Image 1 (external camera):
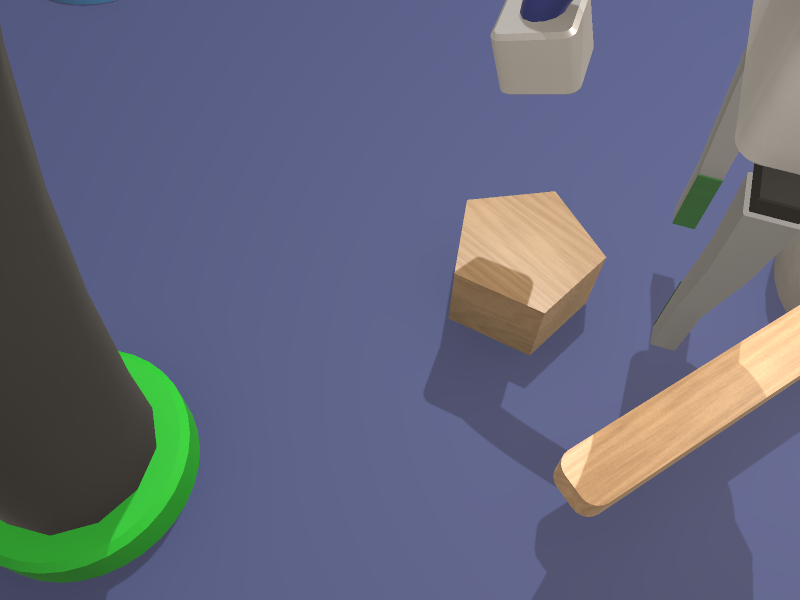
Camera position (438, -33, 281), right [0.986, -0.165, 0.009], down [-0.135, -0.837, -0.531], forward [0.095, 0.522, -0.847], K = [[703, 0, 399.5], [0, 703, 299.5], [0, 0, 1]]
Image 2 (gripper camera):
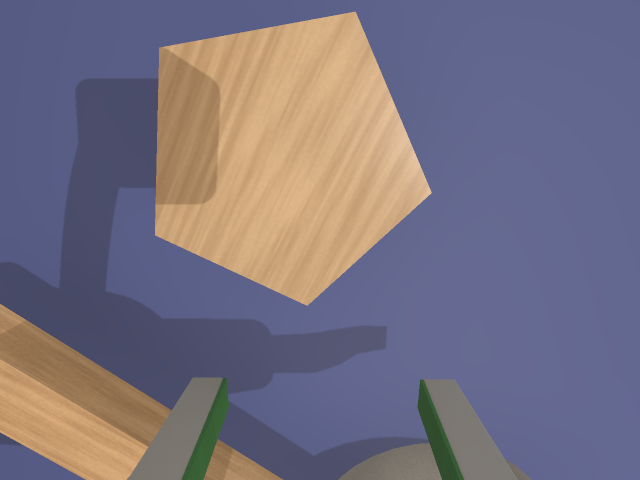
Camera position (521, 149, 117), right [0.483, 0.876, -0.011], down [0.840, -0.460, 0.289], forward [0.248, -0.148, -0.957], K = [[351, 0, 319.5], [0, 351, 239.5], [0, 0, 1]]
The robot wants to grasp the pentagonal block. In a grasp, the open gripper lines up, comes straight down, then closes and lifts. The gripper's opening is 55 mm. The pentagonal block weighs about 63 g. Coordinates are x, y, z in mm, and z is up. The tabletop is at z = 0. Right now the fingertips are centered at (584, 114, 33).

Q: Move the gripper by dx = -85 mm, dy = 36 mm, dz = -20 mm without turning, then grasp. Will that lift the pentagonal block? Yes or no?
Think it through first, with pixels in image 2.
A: Open fingertips: (187, 54) and (391, 54)
Their height above the table: 13 mm
Way in: clear.
The fingers overlap it by 24 mm from their tips.
Width at the pads: 43 mm
Once gripped, the pads press on it about 20° from head-on.
Weight: about 63 g
Center of mass: (289, 162), 27 mm horizontally from the middle of where it's gripped
The pads can hold that.
Answer: Yes

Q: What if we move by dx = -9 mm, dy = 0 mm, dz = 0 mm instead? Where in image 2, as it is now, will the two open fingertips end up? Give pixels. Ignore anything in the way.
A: (210, 369) and (405, 370)

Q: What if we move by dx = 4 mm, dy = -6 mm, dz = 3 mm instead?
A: (215, 416) and (407, 417)

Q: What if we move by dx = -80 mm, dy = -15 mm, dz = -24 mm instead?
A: (63, 164) and (243, 165)

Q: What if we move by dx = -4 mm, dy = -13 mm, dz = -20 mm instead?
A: (204, 356) and (362, 357)

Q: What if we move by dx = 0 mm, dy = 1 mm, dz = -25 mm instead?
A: (249, 340) and (403, 341)
